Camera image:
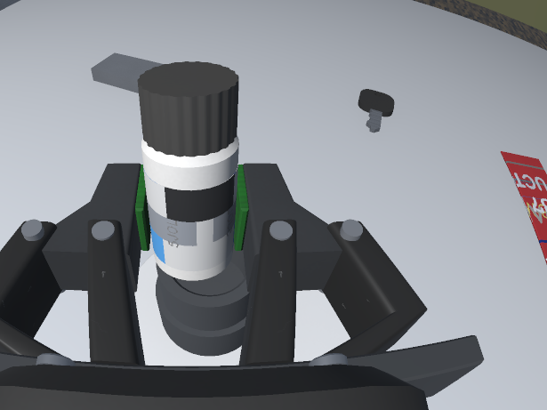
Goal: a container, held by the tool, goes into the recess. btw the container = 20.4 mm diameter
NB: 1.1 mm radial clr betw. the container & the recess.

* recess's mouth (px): [209, 259]
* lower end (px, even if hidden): [193, 255]
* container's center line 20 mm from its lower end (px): [191, 195]
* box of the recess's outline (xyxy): [170, 228, 249, 293]
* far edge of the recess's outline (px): [208, 228]
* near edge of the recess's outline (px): [211, 293]
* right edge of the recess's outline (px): [249, 257]
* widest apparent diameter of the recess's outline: 79 px
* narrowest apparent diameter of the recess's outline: 65 px
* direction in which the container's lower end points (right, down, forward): [0.02, 0.81, 0.59]
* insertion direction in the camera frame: [0.04, 0.70, 0.71]
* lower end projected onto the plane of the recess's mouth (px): [194, 271]
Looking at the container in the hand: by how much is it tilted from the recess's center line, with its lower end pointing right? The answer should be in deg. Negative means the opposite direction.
-1
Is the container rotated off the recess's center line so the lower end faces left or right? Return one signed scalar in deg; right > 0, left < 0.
-1
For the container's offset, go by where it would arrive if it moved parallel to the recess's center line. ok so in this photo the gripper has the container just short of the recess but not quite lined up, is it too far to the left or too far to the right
too far to the left
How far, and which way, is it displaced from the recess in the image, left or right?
4 mm left
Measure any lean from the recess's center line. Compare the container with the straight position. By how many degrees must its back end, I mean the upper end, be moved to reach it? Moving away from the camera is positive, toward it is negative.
-9°
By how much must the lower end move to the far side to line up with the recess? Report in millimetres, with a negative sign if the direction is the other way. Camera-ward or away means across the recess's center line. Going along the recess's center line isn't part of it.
4
